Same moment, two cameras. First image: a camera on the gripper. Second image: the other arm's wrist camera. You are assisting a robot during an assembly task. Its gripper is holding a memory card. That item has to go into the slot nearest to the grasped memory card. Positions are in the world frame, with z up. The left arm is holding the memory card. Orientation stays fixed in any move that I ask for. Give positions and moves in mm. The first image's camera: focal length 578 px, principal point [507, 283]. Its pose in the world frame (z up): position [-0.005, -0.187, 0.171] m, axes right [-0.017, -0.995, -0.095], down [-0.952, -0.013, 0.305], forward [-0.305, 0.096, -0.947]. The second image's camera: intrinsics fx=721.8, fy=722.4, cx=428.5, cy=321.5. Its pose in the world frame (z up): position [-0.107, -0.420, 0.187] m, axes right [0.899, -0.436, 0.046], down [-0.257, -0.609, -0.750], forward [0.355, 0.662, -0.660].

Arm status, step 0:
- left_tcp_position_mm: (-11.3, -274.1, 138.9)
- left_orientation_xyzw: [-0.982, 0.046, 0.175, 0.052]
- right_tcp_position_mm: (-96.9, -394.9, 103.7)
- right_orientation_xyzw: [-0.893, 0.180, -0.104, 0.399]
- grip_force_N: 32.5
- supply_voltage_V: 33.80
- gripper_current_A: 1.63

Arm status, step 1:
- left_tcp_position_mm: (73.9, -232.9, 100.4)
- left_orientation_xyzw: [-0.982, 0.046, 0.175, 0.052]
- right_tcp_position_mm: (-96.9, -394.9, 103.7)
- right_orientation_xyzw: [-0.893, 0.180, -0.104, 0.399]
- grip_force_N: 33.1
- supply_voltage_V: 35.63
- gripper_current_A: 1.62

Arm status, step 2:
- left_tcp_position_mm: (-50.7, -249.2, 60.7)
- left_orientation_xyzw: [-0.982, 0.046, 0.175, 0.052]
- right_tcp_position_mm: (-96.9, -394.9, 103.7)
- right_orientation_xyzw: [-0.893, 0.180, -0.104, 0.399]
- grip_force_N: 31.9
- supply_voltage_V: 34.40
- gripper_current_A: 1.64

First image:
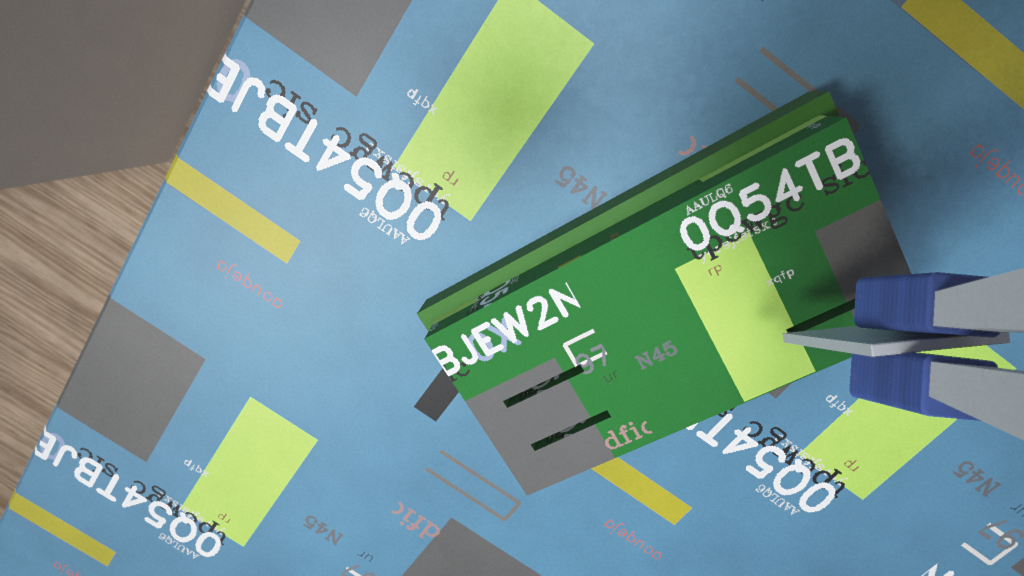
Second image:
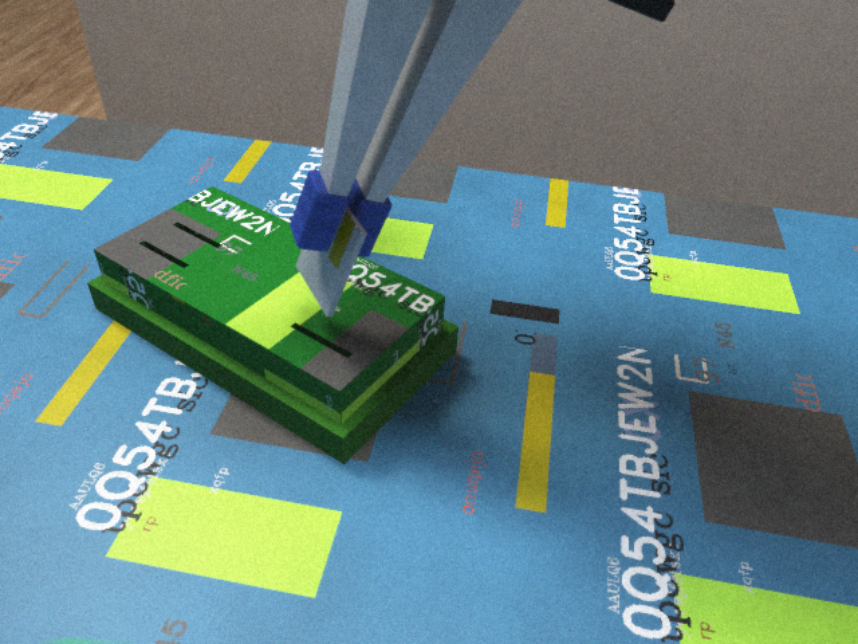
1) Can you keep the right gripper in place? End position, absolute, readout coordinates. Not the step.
(-96.9, -394.9, 103.7)
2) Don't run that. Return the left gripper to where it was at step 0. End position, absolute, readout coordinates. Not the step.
(-11.3, -274.1, 138.9)
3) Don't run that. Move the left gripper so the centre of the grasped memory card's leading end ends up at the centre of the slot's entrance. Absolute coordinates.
(-51.4, -255.7, 45.5)
